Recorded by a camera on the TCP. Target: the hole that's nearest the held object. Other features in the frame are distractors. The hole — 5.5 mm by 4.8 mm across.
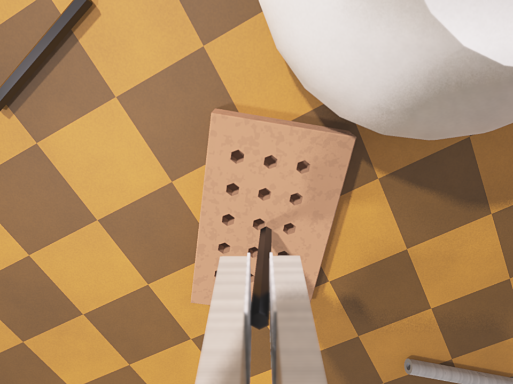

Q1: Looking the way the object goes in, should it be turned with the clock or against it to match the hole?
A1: With it

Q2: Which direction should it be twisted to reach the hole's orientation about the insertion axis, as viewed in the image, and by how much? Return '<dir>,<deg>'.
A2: clockwise,10

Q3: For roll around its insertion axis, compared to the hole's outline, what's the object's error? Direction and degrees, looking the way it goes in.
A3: Counterclockwise 10°

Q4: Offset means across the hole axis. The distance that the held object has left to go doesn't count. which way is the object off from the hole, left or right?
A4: right

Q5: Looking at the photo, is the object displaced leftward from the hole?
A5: No

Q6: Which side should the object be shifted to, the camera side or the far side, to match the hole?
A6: The camera side, 1.2 mm.

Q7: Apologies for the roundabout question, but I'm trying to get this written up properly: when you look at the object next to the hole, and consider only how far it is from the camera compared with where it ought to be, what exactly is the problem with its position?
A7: It's too far from the camera

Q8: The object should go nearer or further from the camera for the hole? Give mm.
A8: Nearer, 1.2 mm.

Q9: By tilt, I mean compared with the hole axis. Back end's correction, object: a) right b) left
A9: a

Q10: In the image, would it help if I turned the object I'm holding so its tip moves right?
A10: No

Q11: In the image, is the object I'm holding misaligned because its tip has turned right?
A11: Yes

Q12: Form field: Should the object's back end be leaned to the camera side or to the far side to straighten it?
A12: The back end should be leaned 7° to the far side.

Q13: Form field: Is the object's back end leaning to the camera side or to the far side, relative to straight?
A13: The back end leans 7° to the camera side.
